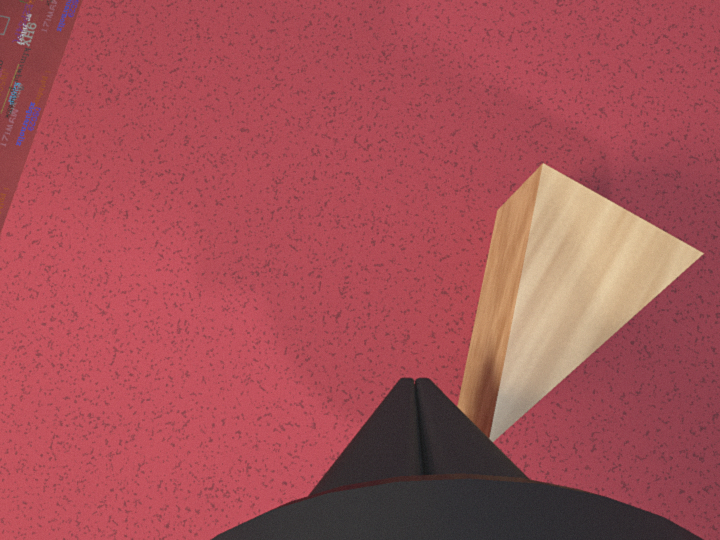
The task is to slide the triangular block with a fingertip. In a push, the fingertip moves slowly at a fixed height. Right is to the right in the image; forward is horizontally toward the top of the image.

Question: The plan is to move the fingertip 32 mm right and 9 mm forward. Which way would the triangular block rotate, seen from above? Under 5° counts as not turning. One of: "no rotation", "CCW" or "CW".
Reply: CCW
